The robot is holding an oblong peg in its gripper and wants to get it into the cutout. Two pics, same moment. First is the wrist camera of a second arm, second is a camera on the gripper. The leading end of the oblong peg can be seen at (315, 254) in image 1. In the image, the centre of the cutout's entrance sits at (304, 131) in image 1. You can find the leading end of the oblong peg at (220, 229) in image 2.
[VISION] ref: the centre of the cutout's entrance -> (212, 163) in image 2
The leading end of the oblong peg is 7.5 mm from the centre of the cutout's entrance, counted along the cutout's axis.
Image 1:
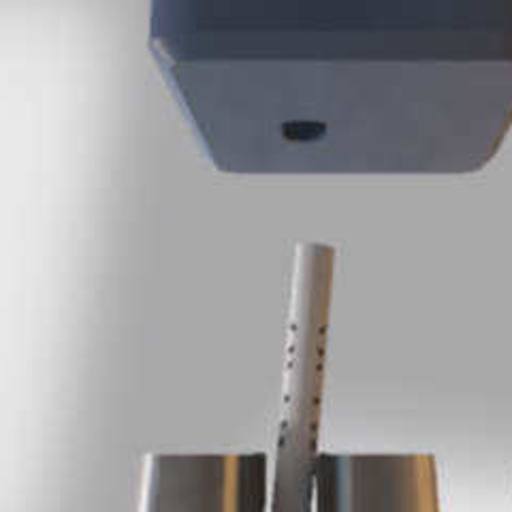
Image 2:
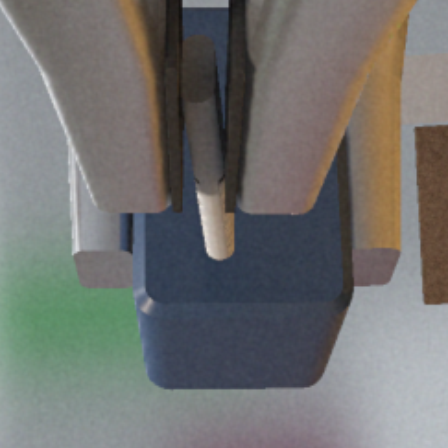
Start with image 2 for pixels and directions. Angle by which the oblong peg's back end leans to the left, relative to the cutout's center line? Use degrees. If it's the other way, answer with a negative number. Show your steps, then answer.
Tip at (220, 229)
20 mm back along its center line: (205, 126)
If it were straight, that would be at (224, 148)
The difference has a component of 19.2 px to the left
At about 11.04 px/mm, that's 19.2 / 11.04 = 1.7 mm
Its back end leans asin(1.7 / 20) = 5° that way, so its tip points to the right
Answer: 5

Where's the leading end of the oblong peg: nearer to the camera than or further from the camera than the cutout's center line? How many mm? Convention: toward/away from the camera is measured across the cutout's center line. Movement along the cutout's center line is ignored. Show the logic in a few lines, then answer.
Image 2: tip at (220, 229), cutout at (212, 163)
Image 1: tip at (315, 254), cutout at (304, 131)
Let g be the gap along the axis, d the offset away from image 2's camera, and s the offset to the right in image 2
s ≈ 1.1 mm
In image 2 it looks -7.0 mm out along the axis: 0.42 g + 0.91 d - 0.01 s = -7.0
In image 1 it looks 9.7 mm out along the axis: 0.98 g - 0.21 d = 9.7
Solving: g = 7.5 mm, d = -11.1 mm
Answer: nearer, 11.1 mm

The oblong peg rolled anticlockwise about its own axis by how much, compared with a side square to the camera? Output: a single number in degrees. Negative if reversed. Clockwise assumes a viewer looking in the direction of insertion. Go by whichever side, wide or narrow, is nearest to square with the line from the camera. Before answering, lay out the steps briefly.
Across its tip, its midline runs from (206, 230) to (234, 229)
Square to the camera, that would run from (206, 231) to (234, 227)
So it's rolled about 8° clockwise
Answer: -8

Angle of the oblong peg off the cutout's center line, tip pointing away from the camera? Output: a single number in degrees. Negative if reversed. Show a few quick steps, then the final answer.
If it were straight, the oblong peg would be seen about 22° from end-on
It's seen about 28° from end-on
Its back end leans 28 - 22 = 6° further from the camera, so its tip points nearer to the camera
Answer: -6

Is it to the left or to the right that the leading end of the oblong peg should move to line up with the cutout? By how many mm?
left, 1.1 mm

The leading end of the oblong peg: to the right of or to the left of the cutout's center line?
right

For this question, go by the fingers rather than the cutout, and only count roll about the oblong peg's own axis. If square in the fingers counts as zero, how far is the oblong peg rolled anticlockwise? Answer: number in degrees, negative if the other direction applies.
0
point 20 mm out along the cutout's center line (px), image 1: (301, 417)
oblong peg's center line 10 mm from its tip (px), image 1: (303, 383)
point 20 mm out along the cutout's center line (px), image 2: (214, 78)
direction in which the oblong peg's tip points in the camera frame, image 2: [0.07, 0.46, 0.88]
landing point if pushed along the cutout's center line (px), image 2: (219, 254)
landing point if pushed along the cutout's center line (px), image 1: (316, 160)

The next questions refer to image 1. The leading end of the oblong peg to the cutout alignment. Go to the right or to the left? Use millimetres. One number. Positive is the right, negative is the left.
-0.9

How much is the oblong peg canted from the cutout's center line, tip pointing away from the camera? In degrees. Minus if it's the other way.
7

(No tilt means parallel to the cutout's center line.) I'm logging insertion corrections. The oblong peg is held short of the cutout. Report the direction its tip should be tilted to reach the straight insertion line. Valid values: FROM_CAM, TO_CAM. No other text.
TO_CAM
